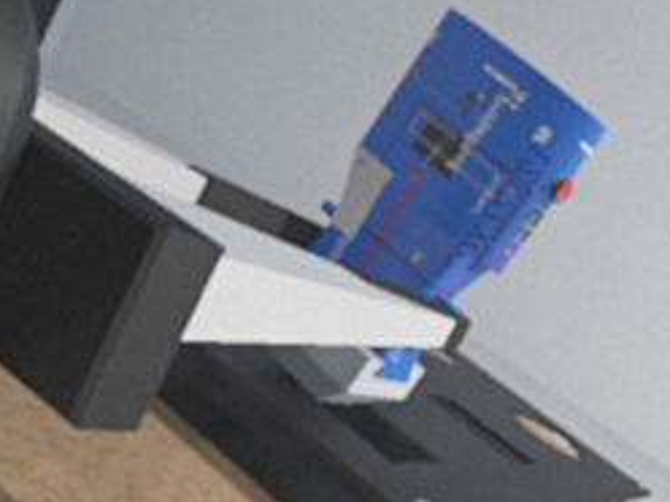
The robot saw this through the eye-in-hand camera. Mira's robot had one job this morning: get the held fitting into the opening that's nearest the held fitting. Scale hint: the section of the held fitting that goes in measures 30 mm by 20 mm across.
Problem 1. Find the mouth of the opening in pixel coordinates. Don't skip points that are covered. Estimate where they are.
x=365, y=419
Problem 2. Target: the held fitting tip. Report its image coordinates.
x=308, y=377
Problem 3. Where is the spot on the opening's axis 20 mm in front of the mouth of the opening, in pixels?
x=414, y=338
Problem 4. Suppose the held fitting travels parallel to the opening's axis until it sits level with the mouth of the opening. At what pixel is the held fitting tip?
x=305, y=382
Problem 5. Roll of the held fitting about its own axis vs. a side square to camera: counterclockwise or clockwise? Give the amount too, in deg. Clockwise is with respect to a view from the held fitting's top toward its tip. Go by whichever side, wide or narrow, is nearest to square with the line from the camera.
33° clockwise
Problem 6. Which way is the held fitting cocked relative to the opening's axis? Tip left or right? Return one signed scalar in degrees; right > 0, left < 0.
-5
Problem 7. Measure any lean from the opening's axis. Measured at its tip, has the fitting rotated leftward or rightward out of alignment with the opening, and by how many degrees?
Leftward, 5°
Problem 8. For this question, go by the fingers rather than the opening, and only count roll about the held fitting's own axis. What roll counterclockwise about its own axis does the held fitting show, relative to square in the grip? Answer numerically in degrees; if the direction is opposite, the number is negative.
0
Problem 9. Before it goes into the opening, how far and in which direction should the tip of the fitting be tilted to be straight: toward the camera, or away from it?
3° toward the camera
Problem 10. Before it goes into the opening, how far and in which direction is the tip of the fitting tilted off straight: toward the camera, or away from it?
3° away from the camera
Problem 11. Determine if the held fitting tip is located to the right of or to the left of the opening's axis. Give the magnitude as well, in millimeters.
14 mm left
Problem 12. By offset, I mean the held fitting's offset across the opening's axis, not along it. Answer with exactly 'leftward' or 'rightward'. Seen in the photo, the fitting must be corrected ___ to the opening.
rightward
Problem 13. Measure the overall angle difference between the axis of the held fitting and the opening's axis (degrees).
6
